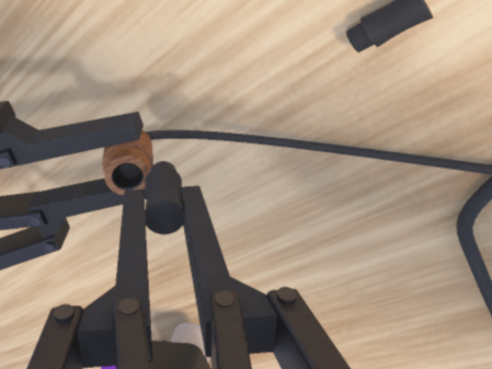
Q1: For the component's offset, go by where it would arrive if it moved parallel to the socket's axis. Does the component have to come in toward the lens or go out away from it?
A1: out
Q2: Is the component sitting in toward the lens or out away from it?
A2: in
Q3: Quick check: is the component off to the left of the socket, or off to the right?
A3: It's off to the right.
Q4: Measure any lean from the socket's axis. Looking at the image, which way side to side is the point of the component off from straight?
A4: Right
